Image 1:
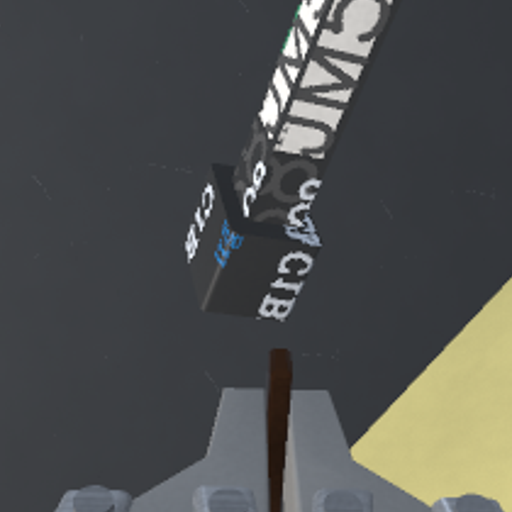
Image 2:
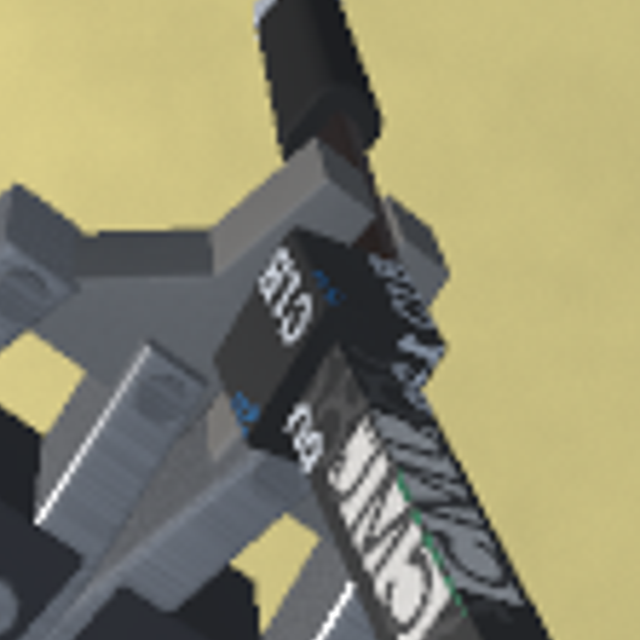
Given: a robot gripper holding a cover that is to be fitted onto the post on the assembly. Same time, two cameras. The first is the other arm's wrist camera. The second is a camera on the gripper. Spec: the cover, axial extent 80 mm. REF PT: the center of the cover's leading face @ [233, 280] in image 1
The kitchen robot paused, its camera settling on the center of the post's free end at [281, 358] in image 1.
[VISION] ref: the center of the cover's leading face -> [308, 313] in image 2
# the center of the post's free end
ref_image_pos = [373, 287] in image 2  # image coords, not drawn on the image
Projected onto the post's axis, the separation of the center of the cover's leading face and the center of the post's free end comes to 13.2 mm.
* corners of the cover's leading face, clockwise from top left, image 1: [181, 239], [263, 251], [288, 323], [199, 313]
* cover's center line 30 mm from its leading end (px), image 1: [326, 54]
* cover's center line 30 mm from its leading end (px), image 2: [419, 548]
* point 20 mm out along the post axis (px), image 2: [397, 374]
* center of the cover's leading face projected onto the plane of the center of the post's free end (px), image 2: [298, 258]
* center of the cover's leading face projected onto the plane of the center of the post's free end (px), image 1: [229, 367]
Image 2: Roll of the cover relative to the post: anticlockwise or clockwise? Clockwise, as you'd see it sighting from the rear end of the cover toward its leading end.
anticlockwise
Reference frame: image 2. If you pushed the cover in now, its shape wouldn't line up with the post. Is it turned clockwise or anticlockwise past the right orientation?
It's turned anticlockwise past it.
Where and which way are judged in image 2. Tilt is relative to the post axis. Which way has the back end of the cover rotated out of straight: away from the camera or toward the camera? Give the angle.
Away from the camera, 15°
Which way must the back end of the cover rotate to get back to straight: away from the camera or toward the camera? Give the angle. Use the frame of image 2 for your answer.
Toward the camera, 15°
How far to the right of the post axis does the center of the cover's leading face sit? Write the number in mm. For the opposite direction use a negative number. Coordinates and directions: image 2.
-5.6
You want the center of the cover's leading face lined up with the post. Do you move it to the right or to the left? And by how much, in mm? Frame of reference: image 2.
right, 5.6 mm
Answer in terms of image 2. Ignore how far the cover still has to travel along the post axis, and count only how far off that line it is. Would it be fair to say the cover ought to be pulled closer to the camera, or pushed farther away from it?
pushed
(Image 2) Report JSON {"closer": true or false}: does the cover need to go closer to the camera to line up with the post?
{"closer": false}
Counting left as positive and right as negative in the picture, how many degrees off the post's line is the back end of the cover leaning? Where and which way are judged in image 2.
-8°
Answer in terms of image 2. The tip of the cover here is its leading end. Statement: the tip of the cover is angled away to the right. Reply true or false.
false
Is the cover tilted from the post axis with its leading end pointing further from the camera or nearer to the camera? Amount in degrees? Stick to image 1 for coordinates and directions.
further, 2°
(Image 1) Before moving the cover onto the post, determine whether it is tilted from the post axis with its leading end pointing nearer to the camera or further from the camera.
further
